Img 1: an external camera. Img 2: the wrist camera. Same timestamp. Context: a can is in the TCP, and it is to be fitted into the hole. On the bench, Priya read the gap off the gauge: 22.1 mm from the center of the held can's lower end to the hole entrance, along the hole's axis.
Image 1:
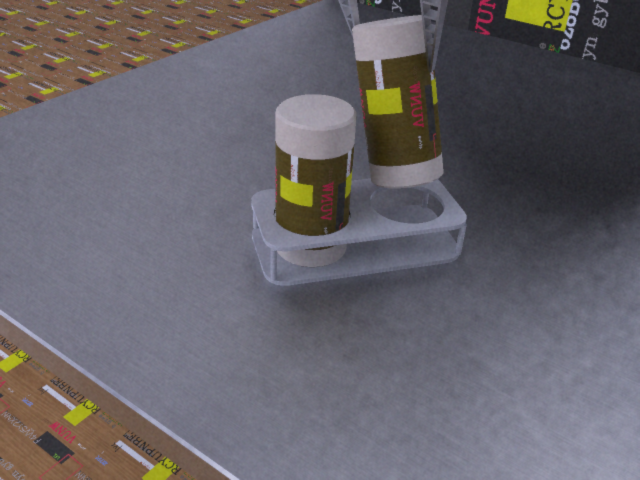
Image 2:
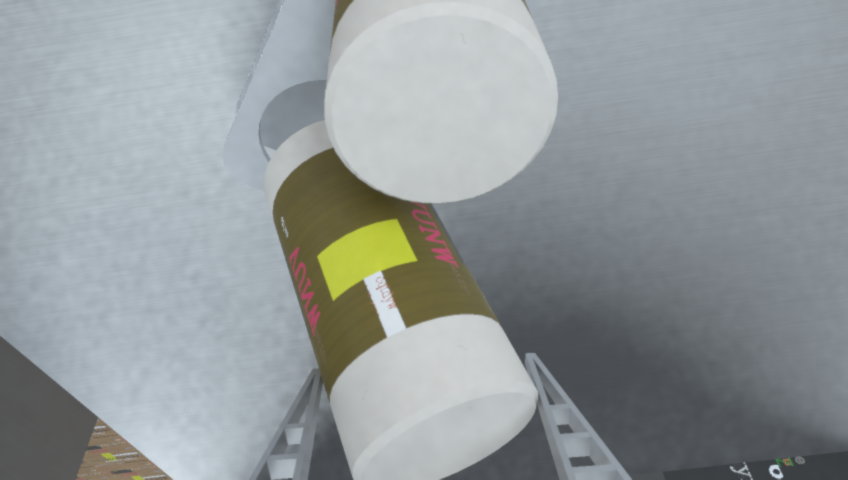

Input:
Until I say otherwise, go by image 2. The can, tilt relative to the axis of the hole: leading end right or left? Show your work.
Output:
Leading end at (334, 173)
50 mm back along its center line: (371, 260)
If it were straight, that would be at (326, 262)
The difference has a component of 44.9 px right
At about 2.78 px/mm, that's 44.9 / 2.78 = 16.2 mm
Its back end leans asin(16.2 / 50) = 19° that way, so its leading end points left
Answer: Left
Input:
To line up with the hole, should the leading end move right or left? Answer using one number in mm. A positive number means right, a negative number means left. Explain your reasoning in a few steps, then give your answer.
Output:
Leading end at (334, 173), hole at (329, 141)
Gap along the axis ≈ 22.1 mm
Pushed straight in, it lands at (336, 141)
Its miss has a component of 7.0 px right
Scale that way ≈ 2.28 px/mm
Offset = 7.0 / 2.28 = 3.1 mm
Answer: -3.1
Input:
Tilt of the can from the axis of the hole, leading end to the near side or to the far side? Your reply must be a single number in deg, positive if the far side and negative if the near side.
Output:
0
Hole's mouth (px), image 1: (407, 202)
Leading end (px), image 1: (407, 178)
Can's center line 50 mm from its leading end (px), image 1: (400, 117)
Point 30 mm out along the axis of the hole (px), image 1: (411, 171)
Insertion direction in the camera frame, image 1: [-0.04, 0.81, 0.58]
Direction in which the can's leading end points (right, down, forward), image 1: [0.15, 0.93, 0.34]
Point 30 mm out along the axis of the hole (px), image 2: (325, 185)
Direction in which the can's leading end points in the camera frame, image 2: [-0.37, -0.71, 0.60]
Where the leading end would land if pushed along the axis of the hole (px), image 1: (404, 201)
